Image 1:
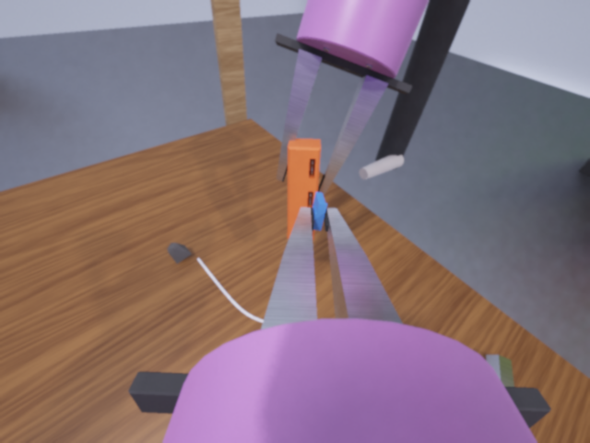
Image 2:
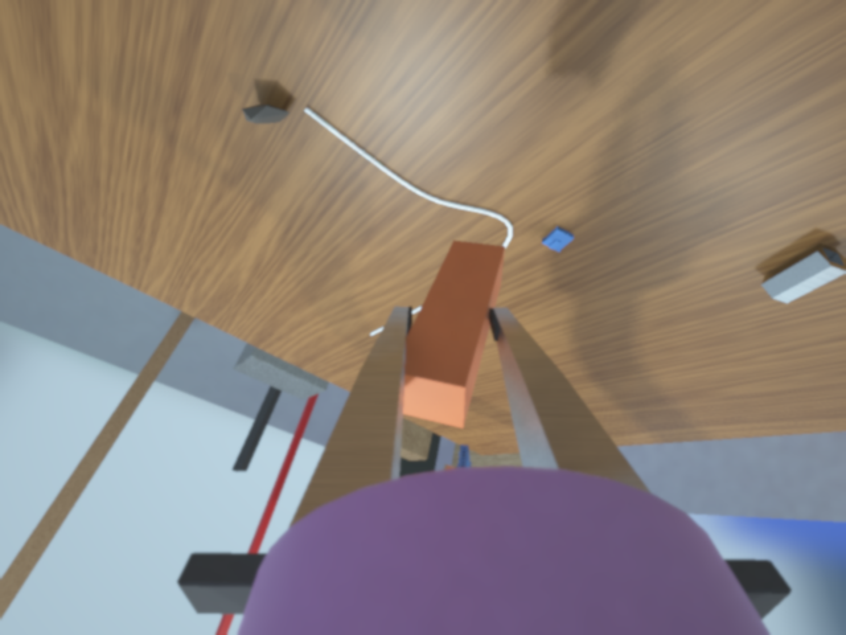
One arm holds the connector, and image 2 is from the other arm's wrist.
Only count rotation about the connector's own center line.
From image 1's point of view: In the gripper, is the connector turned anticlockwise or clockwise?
Clockwise
